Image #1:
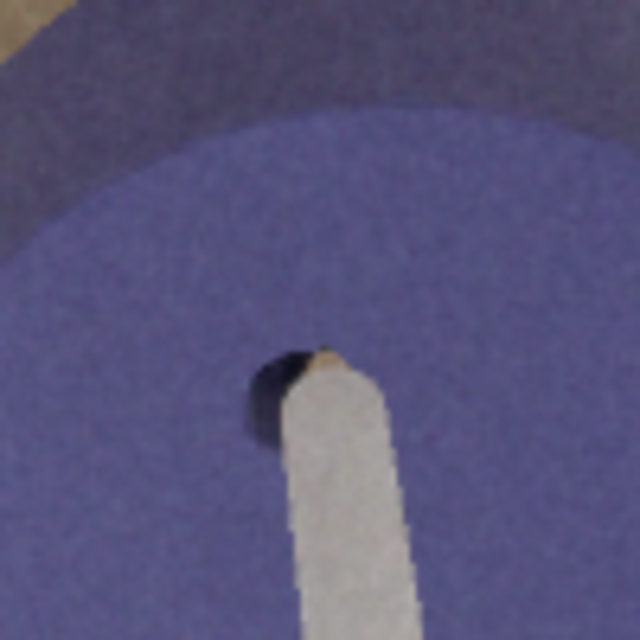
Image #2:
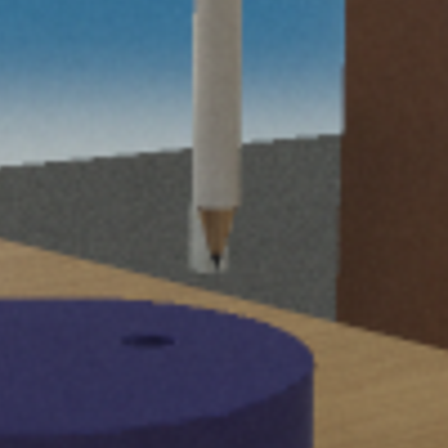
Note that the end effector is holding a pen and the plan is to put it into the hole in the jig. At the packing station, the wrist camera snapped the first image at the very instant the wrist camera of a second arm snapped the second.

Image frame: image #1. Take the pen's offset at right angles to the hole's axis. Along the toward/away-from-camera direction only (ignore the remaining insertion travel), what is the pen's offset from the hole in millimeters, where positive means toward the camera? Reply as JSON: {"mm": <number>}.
{"mm": 10.7}

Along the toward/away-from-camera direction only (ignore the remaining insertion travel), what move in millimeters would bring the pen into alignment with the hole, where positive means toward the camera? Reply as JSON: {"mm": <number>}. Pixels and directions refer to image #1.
{"mm": -10.7}

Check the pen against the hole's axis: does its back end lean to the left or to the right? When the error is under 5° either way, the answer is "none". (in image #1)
none
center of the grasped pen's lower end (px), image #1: (324, 349)
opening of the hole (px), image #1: (300, 404)
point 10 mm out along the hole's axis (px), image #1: (308, 467)
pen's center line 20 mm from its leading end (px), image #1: (342, 485)
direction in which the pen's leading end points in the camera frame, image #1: [0.00, -0.65, 0.76]
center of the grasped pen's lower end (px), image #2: (216, 267)
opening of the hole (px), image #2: (149, 339)
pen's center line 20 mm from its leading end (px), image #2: (217, 141)
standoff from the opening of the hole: 11.8 mm
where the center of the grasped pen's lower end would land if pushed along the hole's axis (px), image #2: (215, 338)
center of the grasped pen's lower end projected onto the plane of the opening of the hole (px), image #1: (314, 277)

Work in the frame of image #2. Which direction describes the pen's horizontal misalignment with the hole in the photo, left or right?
Right

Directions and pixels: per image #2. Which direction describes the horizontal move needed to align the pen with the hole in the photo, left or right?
Left

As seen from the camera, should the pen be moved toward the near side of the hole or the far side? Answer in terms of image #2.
near

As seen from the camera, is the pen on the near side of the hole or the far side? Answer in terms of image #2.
far
